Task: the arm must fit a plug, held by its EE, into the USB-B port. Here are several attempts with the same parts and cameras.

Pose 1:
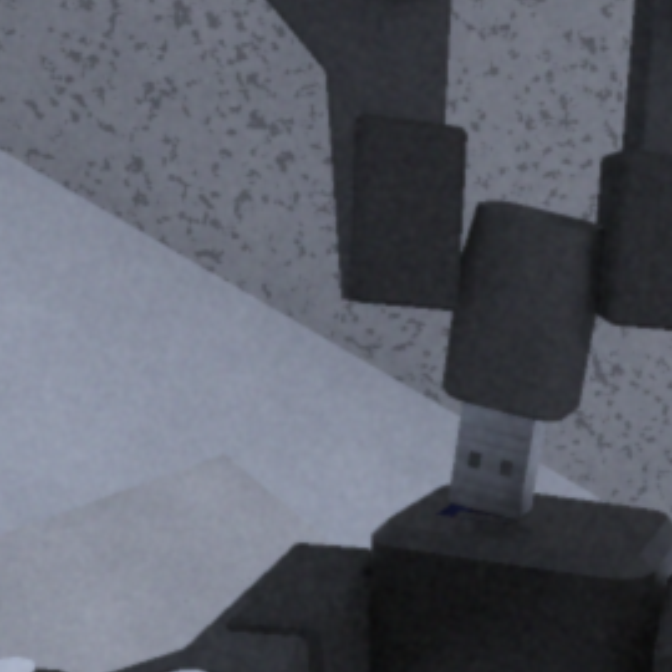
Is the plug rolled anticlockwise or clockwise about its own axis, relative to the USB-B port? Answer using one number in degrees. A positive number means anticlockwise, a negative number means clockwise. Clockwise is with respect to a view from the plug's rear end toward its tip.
0
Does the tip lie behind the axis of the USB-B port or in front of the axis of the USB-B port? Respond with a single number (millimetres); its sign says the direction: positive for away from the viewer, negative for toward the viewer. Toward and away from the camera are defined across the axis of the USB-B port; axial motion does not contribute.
-1.8
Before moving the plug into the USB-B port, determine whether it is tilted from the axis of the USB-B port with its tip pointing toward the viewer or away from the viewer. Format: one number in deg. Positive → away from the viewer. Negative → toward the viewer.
5
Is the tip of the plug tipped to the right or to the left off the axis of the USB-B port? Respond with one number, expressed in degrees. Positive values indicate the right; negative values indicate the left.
-6
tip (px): (494,503)

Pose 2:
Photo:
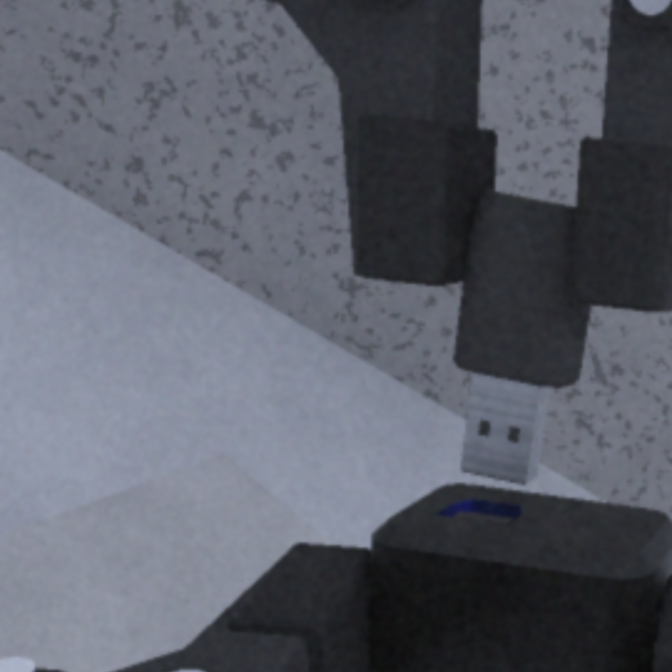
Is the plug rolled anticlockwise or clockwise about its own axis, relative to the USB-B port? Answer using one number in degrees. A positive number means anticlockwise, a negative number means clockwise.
1
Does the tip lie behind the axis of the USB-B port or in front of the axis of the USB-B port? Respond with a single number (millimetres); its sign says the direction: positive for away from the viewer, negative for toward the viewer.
8.1
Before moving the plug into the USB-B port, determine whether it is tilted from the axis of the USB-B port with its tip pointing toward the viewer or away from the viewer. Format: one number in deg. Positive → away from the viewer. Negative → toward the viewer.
-1
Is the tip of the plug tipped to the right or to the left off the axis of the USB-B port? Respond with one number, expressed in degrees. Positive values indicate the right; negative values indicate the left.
-5
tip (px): (502,473)

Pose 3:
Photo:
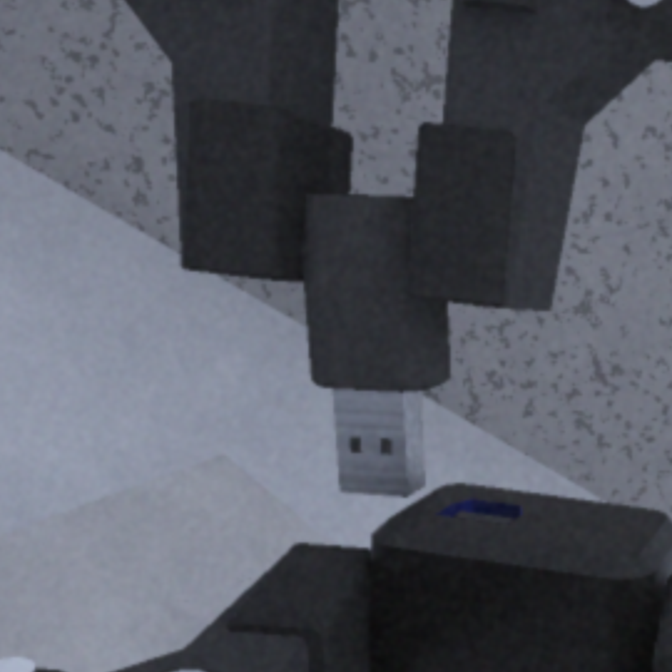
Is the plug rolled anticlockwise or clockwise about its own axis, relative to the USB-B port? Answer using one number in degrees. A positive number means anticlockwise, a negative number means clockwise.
0
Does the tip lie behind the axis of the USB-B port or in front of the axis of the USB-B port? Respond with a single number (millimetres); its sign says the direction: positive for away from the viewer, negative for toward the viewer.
4.2
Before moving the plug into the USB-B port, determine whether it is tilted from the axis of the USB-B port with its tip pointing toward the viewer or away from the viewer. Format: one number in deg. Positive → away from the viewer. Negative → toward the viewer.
-1
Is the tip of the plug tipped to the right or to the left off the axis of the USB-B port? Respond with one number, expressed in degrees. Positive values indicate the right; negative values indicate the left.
4
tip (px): (388,487)

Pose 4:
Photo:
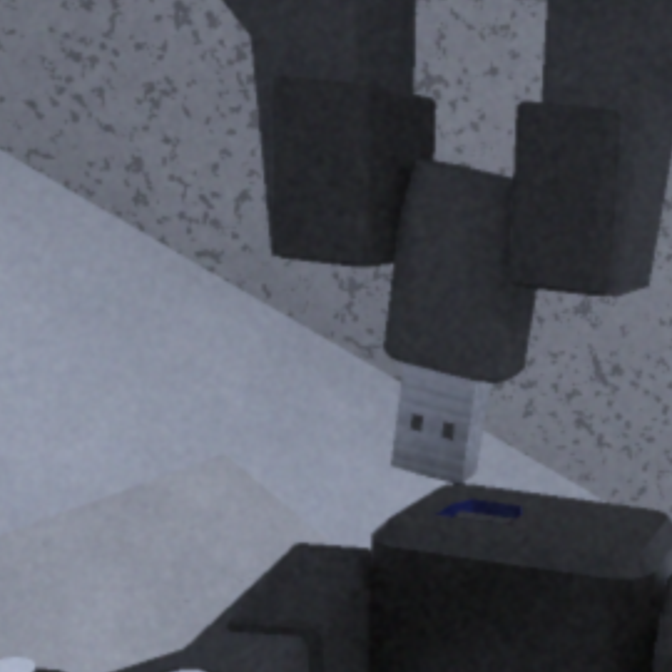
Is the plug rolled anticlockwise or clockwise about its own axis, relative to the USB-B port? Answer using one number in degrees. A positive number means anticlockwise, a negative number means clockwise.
0
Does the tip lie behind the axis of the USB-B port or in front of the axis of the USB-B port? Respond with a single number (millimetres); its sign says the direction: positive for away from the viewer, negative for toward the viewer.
-0.4
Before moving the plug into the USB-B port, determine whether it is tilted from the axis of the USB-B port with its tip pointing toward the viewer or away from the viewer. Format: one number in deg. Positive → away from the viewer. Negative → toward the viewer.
4
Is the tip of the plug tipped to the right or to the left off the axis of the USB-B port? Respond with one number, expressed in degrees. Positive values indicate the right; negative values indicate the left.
-6
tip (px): (439,468)

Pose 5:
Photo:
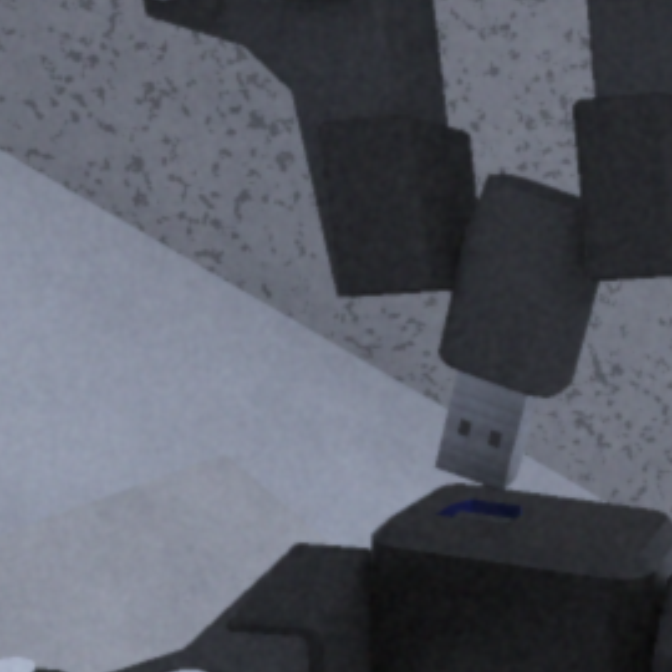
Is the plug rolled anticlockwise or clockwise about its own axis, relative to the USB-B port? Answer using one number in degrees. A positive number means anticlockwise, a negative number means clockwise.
0
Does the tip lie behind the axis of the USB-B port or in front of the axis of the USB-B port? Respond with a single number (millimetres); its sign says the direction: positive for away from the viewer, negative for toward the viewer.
1.5
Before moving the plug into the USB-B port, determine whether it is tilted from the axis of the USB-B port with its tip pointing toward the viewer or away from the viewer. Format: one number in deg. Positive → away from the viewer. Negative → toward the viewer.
8
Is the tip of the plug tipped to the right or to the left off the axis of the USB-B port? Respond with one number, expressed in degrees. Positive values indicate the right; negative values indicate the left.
-11
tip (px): (480,471)

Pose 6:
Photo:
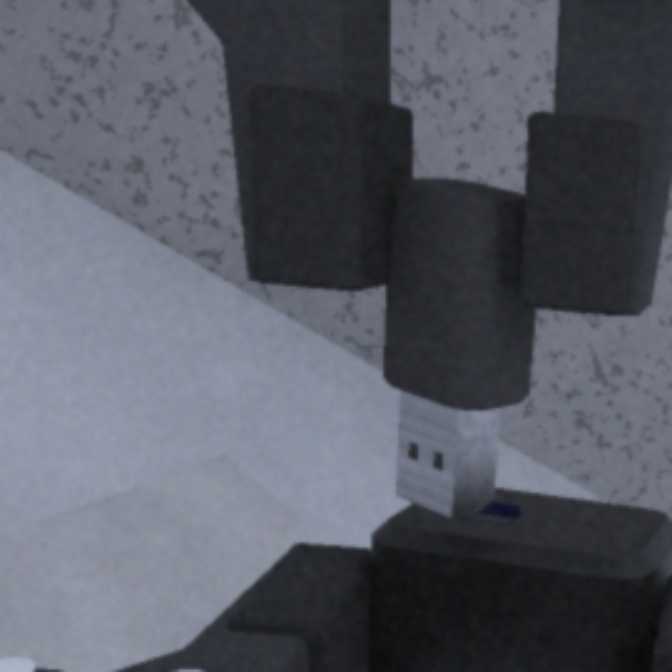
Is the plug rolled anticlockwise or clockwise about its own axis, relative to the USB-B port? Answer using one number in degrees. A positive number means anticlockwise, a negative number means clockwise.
-23
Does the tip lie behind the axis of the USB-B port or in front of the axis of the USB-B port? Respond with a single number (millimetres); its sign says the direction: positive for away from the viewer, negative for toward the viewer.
-8.2
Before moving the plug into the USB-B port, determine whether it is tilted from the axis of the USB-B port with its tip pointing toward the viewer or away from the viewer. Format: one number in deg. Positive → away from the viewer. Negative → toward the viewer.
5
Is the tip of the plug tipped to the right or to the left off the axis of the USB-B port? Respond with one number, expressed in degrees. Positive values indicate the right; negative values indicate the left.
-1
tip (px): (449,500)

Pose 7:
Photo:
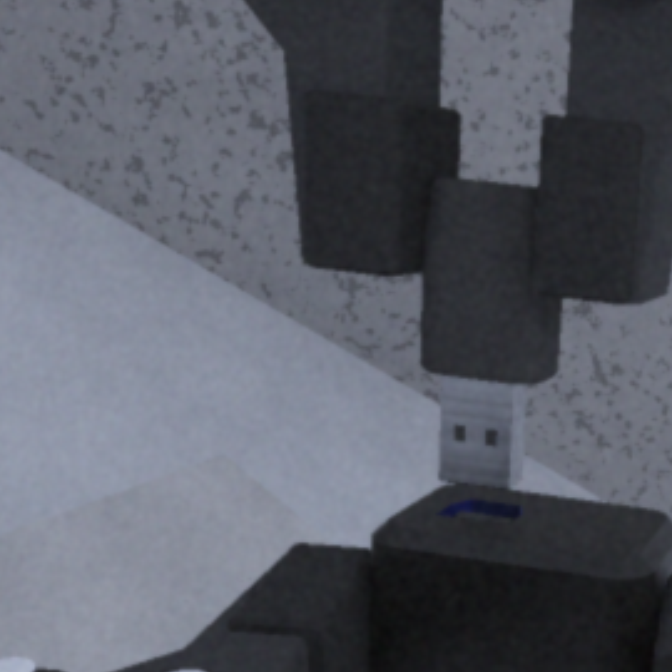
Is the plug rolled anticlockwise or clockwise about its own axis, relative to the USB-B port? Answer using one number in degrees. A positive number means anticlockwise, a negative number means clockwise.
0
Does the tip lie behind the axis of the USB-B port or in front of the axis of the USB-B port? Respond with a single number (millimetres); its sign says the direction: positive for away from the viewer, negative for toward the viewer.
0.0
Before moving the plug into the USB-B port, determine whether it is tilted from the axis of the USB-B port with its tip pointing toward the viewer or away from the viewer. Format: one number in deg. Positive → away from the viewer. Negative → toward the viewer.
0
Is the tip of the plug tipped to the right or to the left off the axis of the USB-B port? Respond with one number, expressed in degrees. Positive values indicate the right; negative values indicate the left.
0
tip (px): (485,478)

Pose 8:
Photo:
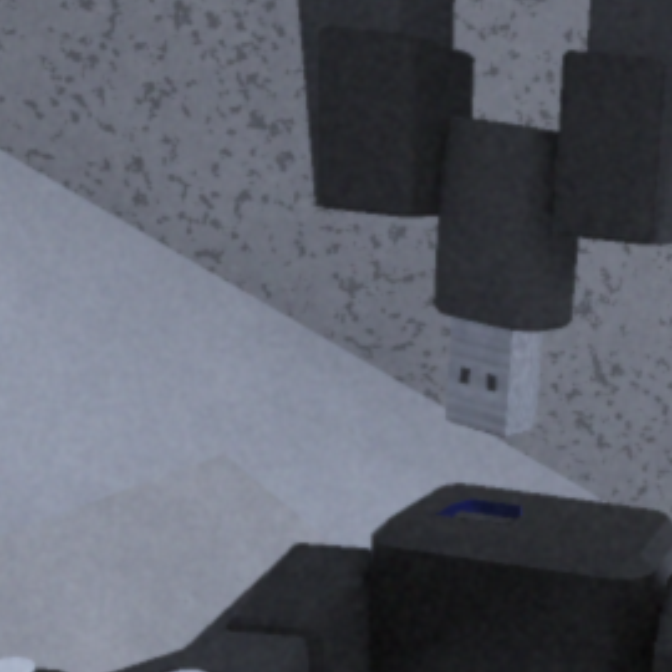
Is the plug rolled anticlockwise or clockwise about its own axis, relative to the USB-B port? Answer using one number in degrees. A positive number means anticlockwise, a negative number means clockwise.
-17
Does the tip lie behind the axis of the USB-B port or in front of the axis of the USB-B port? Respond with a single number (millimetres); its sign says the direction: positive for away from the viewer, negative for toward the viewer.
1.1
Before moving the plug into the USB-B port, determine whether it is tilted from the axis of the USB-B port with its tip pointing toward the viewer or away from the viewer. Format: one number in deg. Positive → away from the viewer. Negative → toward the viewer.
3
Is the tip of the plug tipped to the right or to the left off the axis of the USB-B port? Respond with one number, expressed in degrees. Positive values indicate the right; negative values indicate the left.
-1
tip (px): (495,424)
